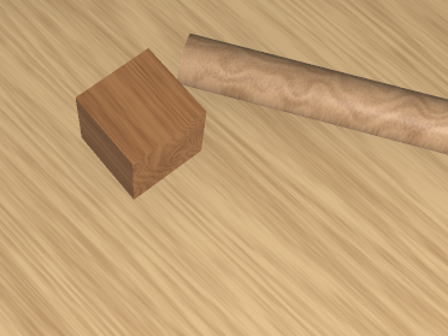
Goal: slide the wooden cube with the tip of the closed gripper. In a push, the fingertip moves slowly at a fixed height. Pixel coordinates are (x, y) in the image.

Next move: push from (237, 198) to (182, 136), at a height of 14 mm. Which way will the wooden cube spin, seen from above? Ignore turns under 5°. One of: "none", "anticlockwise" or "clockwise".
anticlockwise
